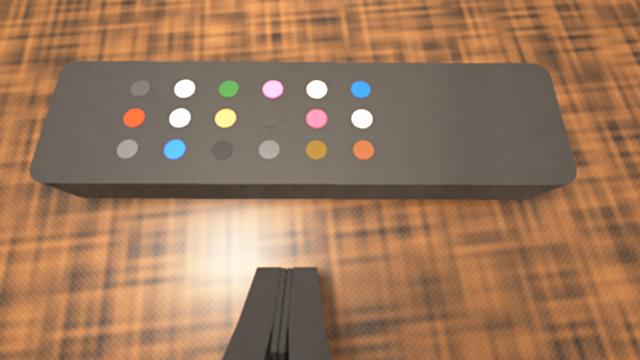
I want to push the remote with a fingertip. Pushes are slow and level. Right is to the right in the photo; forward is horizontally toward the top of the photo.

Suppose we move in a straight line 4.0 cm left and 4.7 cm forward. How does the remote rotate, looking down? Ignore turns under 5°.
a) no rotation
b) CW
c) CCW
b

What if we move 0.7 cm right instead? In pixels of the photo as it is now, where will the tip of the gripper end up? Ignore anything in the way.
(308, 281)

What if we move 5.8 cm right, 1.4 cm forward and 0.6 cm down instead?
(448, 240)

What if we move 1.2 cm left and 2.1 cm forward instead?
(255, 217)

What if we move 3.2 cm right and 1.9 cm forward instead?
(379, 223)
